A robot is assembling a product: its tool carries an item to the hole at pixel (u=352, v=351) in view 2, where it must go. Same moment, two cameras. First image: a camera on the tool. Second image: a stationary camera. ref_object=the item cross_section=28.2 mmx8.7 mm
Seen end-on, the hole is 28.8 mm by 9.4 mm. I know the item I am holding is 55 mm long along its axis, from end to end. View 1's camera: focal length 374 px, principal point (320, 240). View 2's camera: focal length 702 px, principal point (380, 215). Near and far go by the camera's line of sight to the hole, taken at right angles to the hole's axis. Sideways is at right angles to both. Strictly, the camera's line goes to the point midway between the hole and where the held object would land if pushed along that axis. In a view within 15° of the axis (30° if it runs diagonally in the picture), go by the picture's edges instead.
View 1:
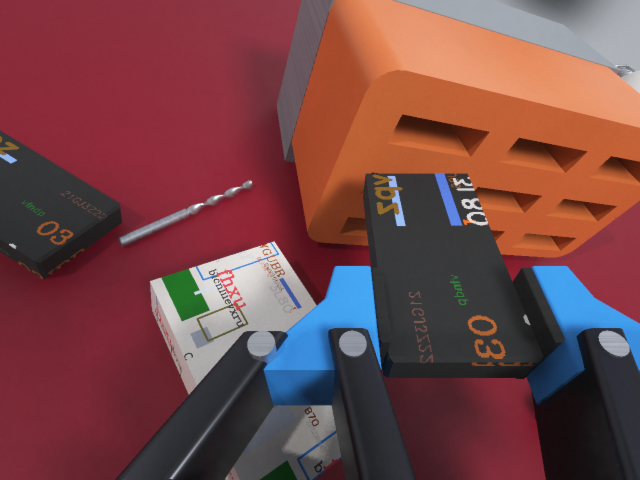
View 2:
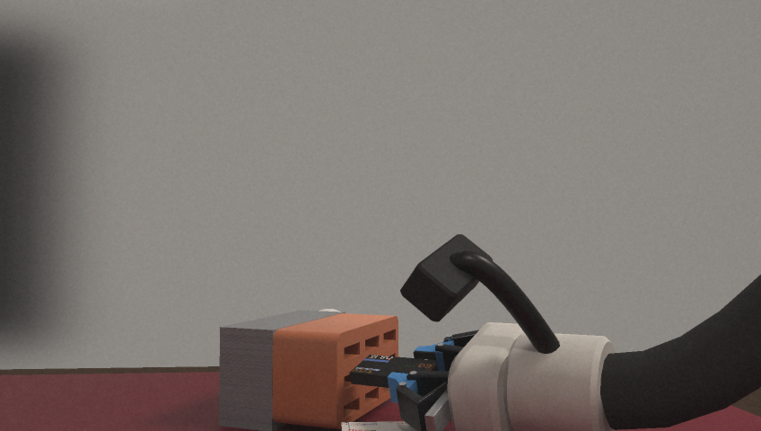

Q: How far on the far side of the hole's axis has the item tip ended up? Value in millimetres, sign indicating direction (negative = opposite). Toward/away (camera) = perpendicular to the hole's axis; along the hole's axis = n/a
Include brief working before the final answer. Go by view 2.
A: View 2: leading end at (359, 368), hole at (352, 351)
View 1: leading end at (413, 183), hole at (439, 137)
Let g be the gap along the axis, d the offset away from view 2's camera, and s the offset downward in view 2
s ≈ 11.8 mm
In view 2 it looks 6.3 mm out along the axis: 0.92 g + 0.38 d = 6.3
In view 1 it looks -12.0 mm across the axis (right is positive): 0.45 d - 0.89 s = -12.0
Solving: g = 8.2 mm, d = -3.3 mm
Answer: -3.3

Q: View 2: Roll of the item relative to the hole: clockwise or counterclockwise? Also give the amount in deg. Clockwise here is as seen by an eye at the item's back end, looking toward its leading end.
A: Counterclockwise, 17°

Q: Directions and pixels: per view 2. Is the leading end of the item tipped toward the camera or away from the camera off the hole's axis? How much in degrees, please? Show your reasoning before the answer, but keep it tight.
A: Leading end at (359, 368)
20 mm back along its center line: (384, 371)
If it were straight, that would be at (386, 370)
The difference has a component of 1.7 px toward the camera
At about 0.49 px/mm, that's 1.7 / 0.49 = 3.5 mm
Its back end leans asin(3.5 / 20) = 10° that way, so its leading end points away from the camera
Answer: Away, 10°
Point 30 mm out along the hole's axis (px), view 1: (483, 216)
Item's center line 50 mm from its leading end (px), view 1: (454, 347)
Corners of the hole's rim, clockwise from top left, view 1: (402, 114), (489, 131), (470, 157), (387, 143)
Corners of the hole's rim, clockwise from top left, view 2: (344, 347), (359, 342), (359, 354), (344, 361)
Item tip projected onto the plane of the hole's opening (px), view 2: (349, 368)
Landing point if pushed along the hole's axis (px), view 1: (404, 164)
